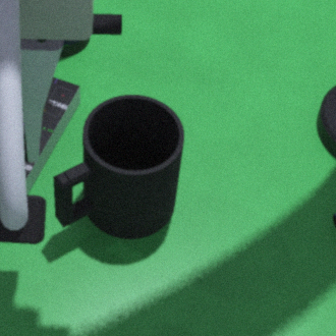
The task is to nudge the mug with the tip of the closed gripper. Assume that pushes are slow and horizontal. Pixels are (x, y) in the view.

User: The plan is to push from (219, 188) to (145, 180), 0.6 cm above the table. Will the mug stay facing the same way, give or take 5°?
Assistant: No

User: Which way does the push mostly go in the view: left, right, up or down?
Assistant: left
